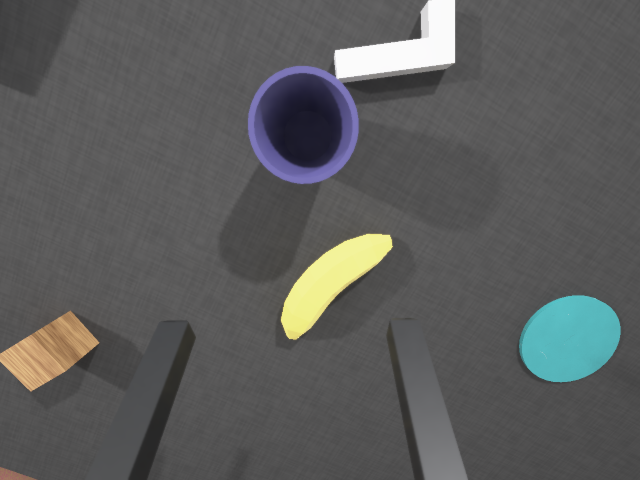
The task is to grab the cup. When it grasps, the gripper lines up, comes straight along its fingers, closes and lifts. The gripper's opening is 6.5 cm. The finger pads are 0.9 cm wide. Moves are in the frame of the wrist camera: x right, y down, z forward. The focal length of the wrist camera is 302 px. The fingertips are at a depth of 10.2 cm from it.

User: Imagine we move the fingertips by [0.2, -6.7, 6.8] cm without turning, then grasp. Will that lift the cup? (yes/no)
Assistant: no
